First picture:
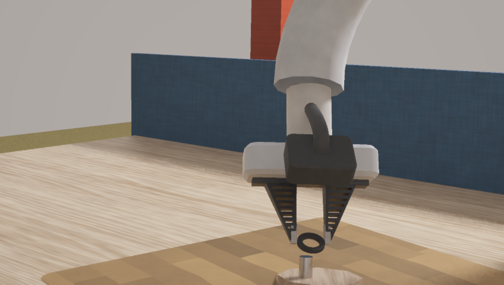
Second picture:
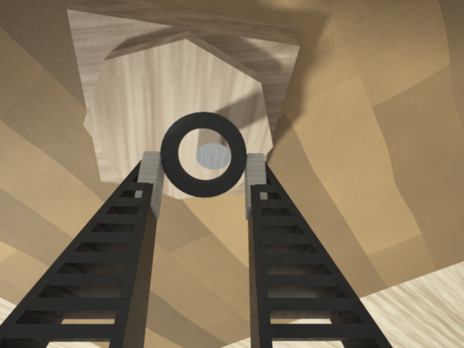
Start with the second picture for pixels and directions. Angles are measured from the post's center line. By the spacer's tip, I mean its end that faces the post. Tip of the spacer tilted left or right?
Right
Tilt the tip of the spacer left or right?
Left
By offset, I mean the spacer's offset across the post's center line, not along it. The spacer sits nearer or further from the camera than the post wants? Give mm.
Nearer, 12.3 mm.
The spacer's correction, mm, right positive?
3.1 mm
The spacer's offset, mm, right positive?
-3.1 mm
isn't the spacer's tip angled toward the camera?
no
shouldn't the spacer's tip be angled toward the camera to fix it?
yes
